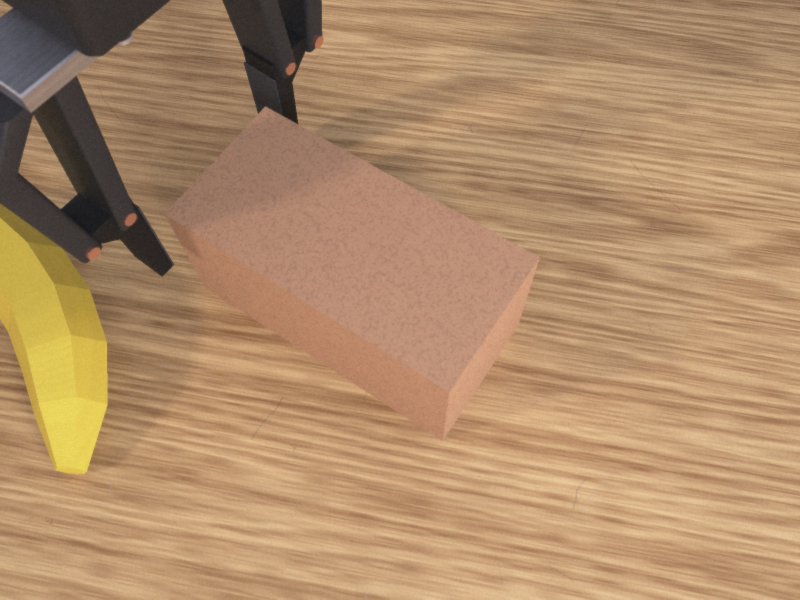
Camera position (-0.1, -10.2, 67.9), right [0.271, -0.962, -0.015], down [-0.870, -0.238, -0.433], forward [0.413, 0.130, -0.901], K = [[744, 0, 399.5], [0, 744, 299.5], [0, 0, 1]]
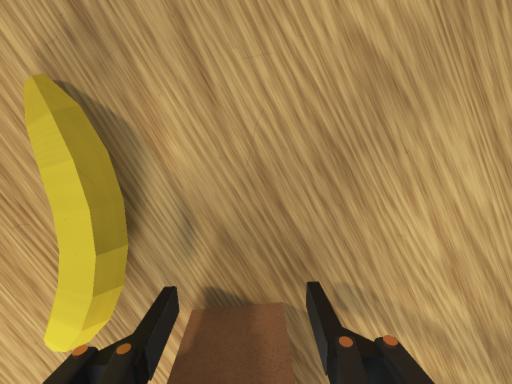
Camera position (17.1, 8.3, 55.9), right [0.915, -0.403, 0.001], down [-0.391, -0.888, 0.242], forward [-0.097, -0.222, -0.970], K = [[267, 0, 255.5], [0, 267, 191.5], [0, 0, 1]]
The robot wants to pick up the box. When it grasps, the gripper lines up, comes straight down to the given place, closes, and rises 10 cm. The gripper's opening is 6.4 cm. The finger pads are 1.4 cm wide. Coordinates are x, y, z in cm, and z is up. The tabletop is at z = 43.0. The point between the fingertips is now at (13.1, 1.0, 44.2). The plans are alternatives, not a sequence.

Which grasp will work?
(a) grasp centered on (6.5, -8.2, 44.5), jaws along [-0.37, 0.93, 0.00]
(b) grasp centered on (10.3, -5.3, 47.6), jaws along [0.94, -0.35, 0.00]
(b)
